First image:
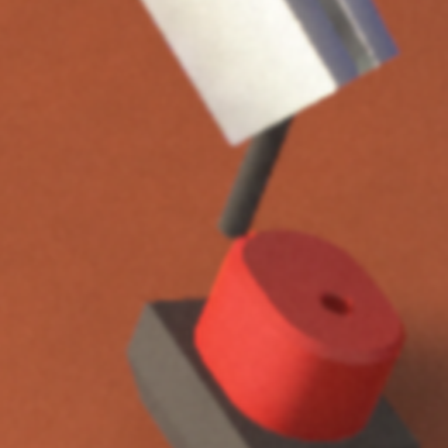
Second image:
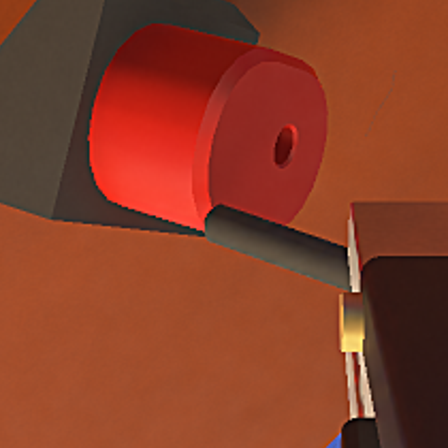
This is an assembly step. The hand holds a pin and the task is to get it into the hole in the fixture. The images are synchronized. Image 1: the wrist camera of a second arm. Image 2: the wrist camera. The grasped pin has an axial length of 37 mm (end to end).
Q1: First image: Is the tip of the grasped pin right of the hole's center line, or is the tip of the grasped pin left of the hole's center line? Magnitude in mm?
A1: 18 mm left
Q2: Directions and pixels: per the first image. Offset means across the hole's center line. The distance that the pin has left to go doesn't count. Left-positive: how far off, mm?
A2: 18 mm
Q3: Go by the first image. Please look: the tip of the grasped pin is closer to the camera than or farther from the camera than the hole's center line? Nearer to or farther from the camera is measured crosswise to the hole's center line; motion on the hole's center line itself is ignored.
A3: farther
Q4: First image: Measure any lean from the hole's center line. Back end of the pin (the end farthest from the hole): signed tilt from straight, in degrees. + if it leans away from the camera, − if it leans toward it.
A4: -2°
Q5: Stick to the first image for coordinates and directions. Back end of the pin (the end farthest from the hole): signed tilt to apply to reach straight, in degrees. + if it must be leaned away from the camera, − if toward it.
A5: 2°
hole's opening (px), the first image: x=336, y=303
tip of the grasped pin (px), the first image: x=231, y=232
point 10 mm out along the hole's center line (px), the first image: x=361, y=249
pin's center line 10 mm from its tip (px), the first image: x=252, y=178
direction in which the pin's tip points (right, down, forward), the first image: [-0.39, 0.78, 0.50]
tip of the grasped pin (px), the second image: x=210, y=221
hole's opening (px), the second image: x=285, y=146
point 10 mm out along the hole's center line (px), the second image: x=356, y=165
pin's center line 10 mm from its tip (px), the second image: x=284, y=246
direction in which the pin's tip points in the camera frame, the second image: [-0.84, -0.32, 0.44]
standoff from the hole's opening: 1 mm
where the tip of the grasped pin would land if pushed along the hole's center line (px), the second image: x=201, y=218
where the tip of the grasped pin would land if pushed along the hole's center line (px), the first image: x=228, y=239
